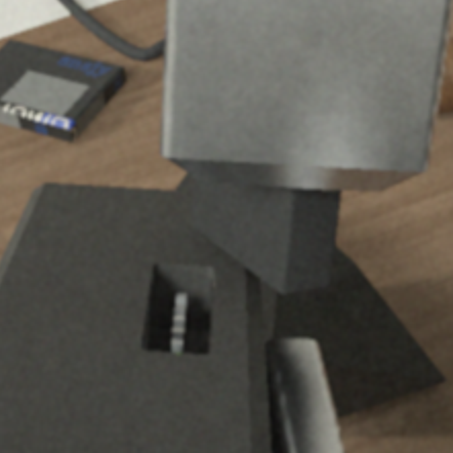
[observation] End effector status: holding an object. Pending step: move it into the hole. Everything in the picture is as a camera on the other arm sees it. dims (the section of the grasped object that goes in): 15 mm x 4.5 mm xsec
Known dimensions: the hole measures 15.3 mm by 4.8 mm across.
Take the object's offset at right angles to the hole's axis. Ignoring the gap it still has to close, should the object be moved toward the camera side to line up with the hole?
Yes

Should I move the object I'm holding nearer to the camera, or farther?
I should move it nearer.

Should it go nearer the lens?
Yes

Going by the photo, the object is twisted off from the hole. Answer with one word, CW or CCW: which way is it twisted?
CCW

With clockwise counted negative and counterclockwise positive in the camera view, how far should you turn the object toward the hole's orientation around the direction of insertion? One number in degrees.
-28°

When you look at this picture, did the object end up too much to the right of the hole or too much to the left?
right

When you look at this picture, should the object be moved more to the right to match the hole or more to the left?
left

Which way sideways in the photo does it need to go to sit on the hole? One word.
left

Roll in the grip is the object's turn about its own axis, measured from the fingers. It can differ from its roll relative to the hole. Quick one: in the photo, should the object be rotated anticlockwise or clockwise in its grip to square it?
It should be rotated clockwise in its grip.
